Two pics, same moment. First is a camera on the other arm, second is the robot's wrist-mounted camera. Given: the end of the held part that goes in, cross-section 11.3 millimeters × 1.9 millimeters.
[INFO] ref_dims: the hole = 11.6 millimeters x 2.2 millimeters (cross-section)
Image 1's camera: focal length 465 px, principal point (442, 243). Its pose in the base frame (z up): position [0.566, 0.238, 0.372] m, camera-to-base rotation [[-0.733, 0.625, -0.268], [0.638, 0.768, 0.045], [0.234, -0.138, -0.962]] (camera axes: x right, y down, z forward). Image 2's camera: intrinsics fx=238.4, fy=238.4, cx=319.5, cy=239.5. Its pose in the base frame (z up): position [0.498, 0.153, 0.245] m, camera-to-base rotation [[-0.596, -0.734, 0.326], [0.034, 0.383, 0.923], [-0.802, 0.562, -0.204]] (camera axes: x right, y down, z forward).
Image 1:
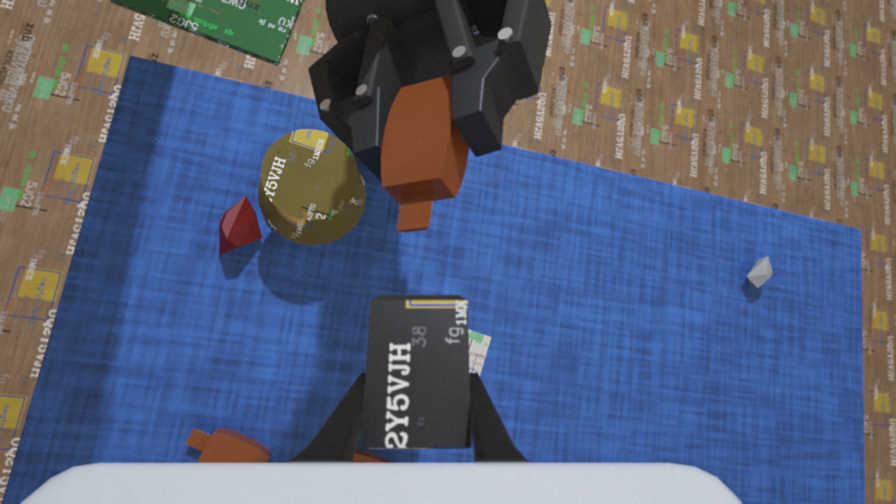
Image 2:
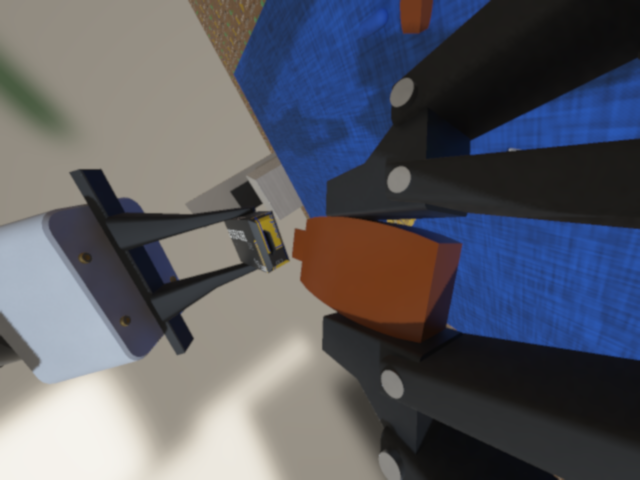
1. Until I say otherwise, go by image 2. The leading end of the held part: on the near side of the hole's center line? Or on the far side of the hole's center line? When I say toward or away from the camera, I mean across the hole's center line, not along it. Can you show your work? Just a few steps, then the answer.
Image 2: tip at (295, 242), hole at (270, 242)
Image 1: tip at (413, 230), hole at (417, 298)
Let g be the gap along the axis, d the offset away from image 2's camera, and s the offset downward in image 2
s ≈ -1.5 mm
In image 2 it looks 9.1 mm out along the axis: 0.45 g + 0.89 d + 0.01 s = 9.1
In image 1 it looks 20.4 mm out along the axis: 0.95 g - 0.26 d + 0.19 s = 20.4
Solving: g = 21.6 mm, d = -0.7 mm
Answer: Near side

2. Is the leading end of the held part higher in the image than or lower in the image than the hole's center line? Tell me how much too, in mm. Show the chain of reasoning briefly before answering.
Tip at (295, 242), hole at (270, 242)
Gap along the axis ≈ 21.7 mm
Pushed straight in, it lands at (269, 238)
Its miss has a component of 3.4 px toward the top of the picture
Scale that way ≈ 2.23 px/mm
Offset = 3.4 / 2.23 = 1.5 mm
Answer: Higher, 1.5 mm

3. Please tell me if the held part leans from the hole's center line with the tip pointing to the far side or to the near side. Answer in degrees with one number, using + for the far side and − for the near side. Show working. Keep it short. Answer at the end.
If it were straight, the held part would be seen about 32° from end-on
It's seen about 36° from end-on
Its back end leans 36 - 32 = 4° to the far side, so its tip points to the near side
Answer: -4

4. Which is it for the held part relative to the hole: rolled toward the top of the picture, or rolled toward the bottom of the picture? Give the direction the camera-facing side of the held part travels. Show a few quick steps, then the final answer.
Across its tip, its midline runs from (293, 256) to (296, 229)
Matched to the hole, that would run from (298, 254) to (291, 230)
So it's rolled about 24° toward the top of the picture
Answer: Up

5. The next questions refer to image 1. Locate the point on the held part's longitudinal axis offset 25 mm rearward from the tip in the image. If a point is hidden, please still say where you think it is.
(423, 161)

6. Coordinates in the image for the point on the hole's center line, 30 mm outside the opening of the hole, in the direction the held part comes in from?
(419, 205)

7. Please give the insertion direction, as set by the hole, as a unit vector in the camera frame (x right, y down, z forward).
[0.00, 0.90, -0.43]

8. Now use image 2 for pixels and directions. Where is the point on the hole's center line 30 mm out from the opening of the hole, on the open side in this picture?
(308, 249)

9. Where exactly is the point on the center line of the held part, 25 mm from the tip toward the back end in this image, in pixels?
(341, 257)

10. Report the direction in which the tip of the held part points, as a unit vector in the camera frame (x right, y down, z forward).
[-0.64, -0.17, 0.75]

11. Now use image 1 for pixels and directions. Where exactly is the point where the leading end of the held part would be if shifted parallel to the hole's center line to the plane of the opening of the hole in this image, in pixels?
(411, 298)

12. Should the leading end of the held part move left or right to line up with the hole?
Right

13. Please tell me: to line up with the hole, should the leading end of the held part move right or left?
Right
